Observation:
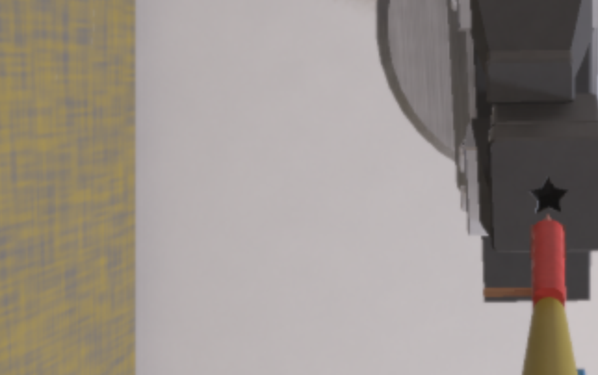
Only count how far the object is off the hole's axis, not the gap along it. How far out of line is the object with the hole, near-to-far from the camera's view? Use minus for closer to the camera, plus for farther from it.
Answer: -2 mm

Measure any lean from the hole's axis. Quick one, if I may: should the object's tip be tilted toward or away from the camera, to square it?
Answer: Away

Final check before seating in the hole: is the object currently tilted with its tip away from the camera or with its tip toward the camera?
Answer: It is tilted with its tip 5.1° toward the camera.

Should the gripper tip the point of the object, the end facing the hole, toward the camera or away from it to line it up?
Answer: Away from it
